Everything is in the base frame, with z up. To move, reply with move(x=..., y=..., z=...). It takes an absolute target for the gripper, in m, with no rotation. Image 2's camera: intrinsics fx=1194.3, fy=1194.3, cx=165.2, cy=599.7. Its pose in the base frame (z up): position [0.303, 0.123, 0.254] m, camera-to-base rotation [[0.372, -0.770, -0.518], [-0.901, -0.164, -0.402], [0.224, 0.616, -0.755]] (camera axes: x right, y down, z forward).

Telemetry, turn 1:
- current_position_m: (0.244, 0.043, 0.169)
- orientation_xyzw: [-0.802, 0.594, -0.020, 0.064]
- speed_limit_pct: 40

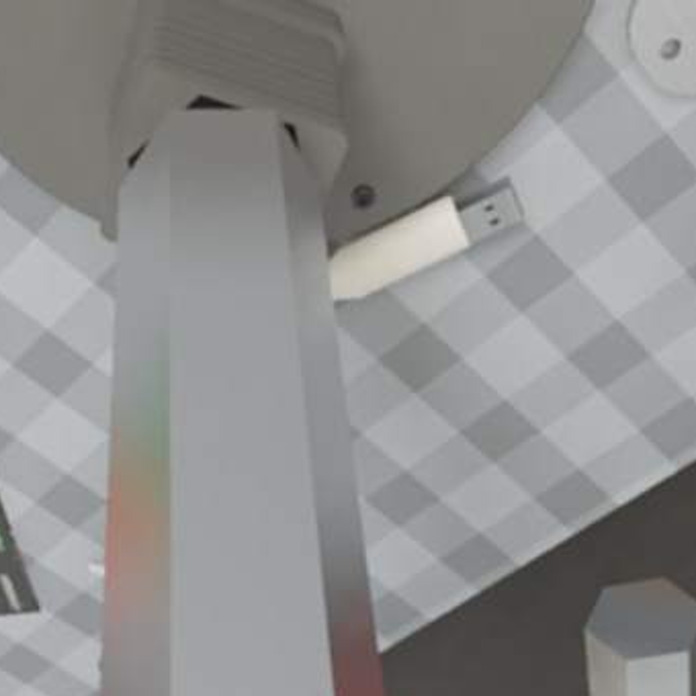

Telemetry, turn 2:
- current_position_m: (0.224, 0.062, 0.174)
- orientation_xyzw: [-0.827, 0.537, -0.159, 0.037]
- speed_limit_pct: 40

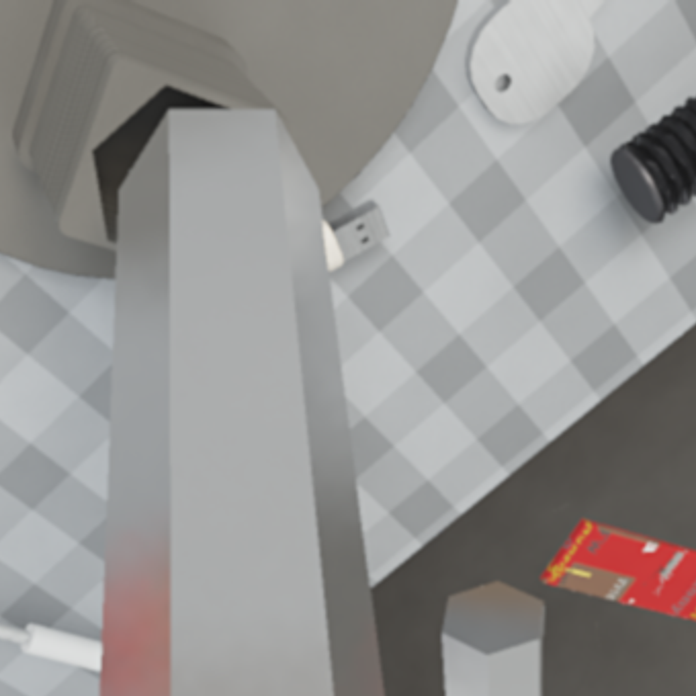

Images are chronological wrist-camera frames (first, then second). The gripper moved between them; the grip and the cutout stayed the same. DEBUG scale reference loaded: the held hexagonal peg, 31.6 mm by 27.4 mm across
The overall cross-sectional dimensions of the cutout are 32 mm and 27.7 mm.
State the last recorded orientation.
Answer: [-0.827, 0.537, -0.159, 0.037]
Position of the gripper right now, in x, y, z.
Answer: (0.224, 0.062, 0.174)
